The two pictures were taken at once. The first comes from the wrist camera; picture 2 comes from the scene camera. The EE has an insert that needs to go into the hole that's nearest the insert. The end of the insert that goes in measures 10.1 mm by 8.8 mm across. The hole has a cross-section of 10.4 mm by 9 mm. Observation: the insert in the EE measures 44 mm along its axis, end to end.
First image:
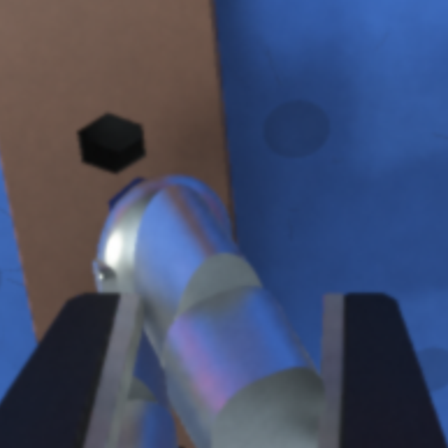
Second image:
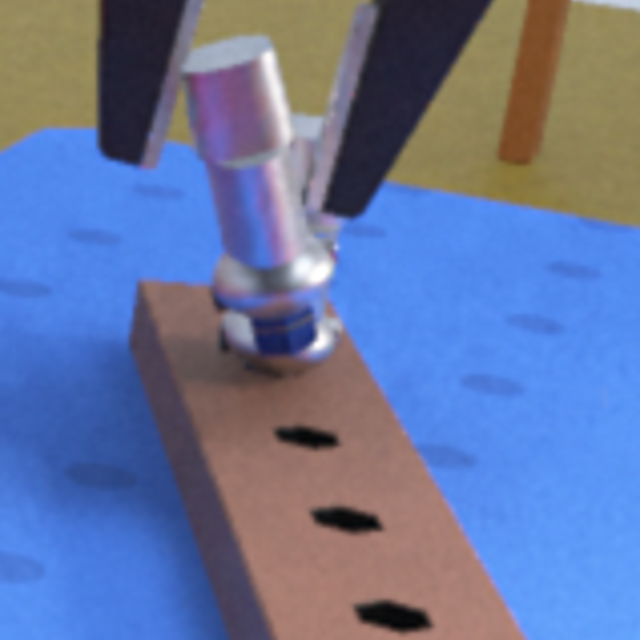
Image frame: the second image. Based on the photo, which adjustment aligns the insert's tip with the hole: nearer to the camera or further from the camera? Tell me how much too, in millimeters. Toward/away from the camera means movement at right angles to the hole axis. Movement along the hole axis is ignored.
nearer, 1.1 mm
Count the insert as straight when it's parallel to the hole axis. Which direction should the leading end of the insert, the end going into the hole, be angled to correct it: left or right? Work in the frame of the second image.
left
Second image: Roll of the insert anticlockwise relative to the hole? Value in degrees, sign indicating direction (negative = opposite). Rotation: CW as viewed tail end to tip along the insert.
0
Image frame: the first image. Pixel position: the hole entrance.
(112, 143)
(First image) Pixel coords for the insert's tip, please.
(140, 206)
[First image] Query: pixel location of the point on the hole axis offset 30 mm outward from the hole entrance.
(91, 279)
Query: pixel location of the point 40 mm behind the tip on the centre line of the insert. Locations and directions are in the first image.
(255, 404)
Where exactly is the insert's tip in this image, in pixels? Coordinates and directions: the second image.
(287, 344)
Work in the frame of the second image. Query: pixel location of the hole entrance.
(306, 437)
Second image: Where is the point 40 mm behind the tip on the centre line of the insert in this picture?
(231, 81)
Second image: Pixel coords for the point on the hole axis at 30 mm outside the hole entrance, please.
(341, 239)
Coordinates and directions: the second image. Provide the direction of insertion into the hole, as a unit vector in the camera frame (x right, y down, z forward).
[-0.08, 0.91, 0.40]
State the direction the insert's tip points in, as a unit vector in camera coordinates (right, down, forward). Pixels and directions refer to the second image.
[0.27, 0.88, 0.38]
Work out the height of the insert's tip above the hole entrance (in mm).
13.1 mm
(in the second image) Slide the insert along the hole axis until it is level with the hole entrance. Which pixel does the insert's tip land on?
(272, 429)
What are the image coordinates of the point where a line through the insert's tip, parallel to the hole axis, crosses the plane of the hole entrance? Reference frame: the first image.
(145, 152)
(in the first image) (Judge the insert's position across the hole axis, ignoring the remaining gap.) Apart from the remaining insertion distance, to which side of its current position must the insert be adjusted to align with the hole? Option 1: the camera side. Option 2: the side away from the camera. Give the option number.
1
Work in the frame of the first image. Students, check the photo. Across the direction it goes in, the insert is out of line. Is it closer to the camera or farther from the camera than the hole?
Farther
